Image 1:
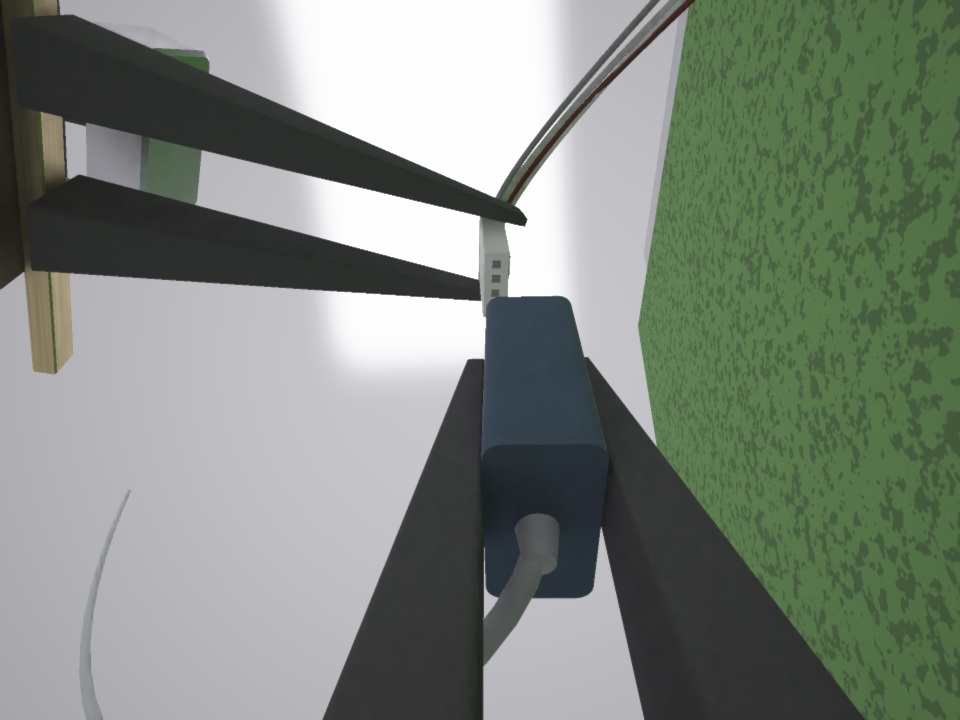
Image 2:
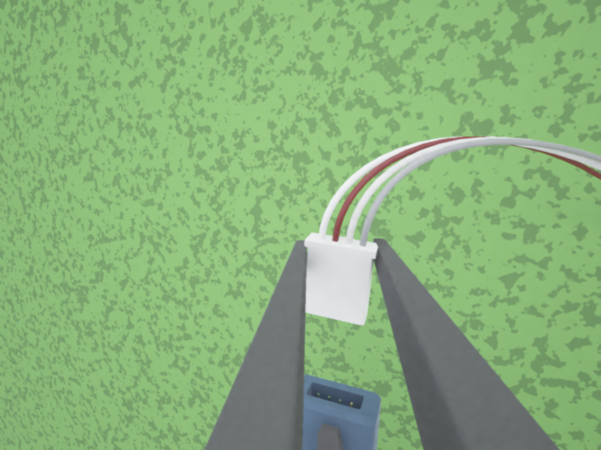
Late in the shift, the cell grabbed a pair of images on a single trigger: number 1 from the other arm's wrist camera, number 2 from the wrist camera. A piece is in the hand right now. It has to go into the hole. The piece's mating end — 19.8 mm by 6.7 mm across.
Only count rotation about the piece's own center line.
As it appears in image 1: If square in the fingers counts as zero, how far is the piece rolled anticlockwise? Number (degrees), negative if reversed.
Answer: 16

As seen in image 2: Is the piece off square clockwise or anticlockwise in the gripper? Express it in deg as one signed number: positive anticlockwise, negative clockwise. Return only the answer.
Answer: -16

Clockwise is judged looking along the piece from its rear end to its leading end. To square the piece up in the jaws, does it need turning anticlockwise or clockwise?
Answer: anticlockwise
